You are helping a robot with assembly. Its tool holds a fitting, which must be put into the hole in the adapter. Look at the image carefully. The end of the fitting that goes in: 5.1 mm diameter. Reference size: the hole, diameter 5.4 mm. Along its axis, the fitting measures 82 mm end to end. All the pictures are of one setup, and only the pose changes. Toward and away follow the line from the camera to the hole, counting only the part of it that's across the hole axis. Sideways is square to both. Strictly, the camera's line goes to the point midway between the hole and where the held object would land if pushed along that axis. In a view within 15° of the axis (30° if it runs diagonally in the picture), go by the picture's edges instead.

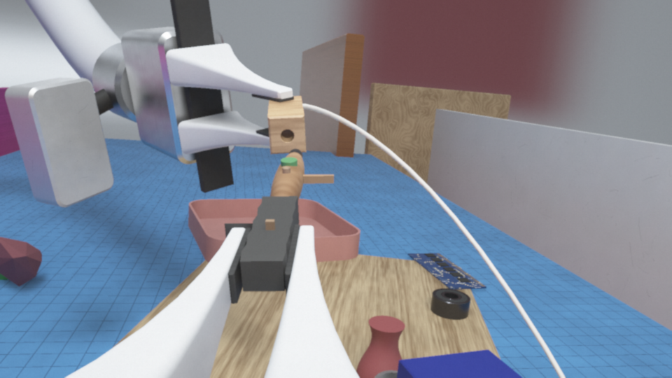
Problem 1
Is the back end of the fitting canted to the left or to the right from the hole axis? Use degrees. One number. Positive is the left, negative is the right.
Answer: 6.5
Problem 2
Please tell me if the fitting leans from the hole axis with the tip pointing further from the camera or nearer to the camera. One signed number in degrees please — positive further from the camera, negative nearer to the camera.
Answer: 0.8
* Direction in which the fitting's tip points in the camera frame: [0.01, -0.38, 0.93]

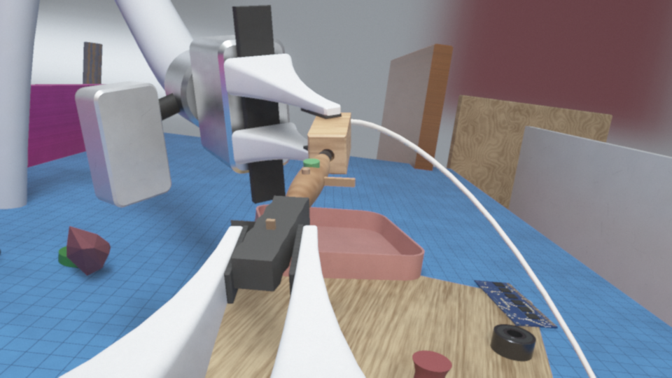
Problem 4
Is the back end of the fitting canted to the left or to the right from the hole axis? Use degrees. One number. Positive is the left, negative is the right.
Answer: 5.2
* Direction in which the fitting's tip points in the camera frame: [0.17, -0.37, 0.91]

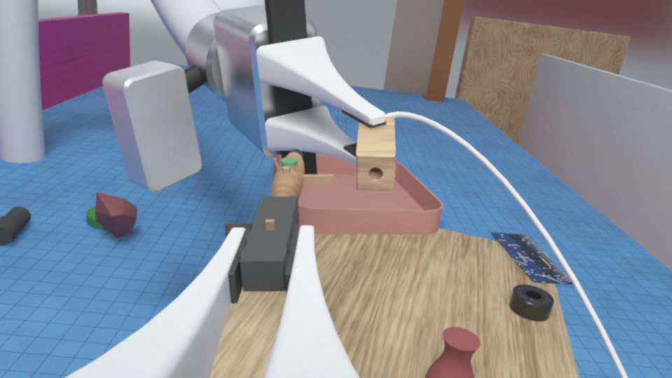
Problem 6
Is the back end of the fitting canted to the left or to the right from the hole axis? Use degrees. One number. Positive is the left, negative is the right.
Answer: -2.4
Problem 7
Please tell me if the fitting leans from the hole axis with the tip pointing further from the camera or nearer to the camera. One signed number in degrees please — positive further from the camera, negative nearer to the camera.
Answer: 9.6
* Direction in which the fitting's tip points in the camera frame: [0.01, -0.38, 0.93]

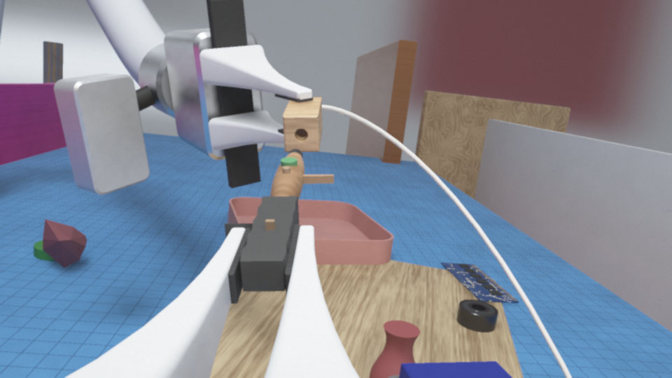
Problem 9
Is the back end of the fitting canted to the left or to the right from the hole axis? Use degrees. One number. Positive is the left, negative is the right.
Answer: 0.0
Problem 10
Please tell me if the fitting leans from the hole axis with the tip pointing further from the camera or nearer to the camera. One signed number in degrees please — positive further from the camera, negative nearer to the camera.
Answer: 0.0
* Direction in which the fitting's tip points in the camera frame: [0.01, -0.38, 0.93]

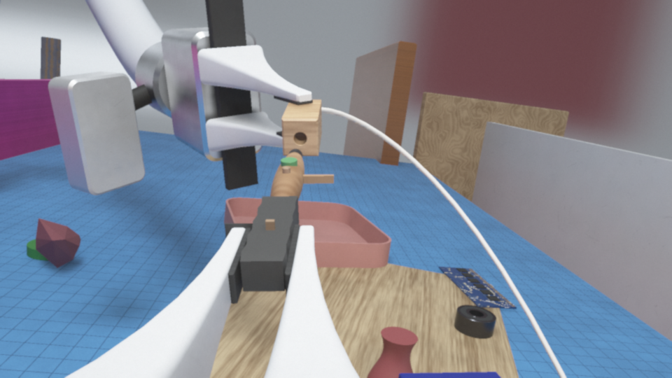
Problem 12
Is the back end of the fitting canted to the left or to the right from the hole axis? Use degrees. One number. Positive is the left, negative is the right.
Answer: 0.0
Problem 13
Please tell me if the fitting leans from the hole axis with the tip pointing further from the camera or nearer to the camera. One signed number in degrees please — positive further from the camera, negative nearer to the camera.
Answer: 0.0
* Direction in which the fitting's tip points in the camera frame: [0.01, -0.38, 0.93]

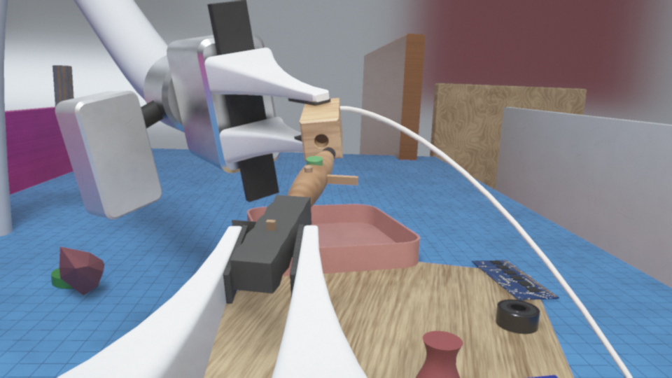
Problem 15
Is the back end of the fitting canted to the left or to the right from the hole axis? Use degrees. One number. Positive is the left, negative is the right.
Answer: 10.0
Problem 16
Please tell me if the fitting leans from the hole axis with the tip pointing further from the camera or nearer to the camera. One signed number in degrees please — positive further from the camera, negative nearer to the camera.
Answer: -2.1
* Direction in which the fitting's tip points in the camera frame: [0.19, -0.39, 0.90]

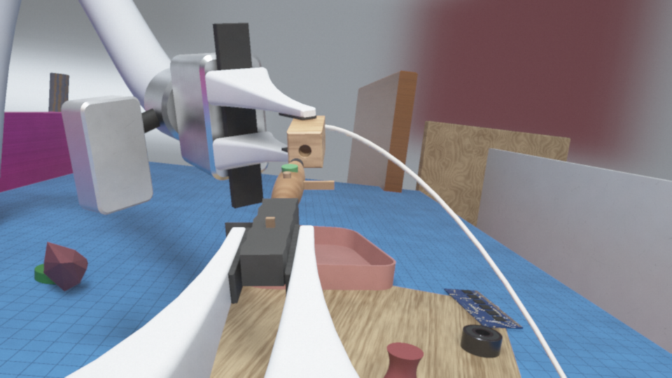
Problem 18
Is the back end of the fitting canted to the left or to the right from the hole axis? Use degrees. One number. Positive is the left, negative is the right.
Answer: 0.0
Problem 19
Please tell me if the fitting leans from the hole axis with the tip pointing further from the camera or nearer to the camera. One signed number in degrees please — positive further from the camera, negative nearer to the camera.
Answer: 0.0
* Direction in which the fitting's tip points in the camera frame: [0.02, -0.32, 0.95]

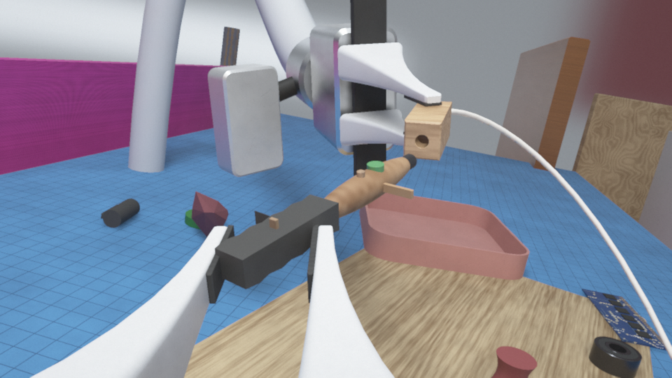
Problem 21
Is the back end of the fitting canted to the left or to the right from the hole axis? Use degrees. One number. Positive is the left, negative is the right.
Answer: 16.4
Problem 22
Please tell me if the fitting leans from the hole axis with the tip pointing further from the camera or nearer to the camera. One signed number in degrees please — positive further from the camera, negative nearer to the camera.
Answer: -8.8
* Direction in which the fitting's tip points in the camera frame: [0.60, -0.33, 0.73]
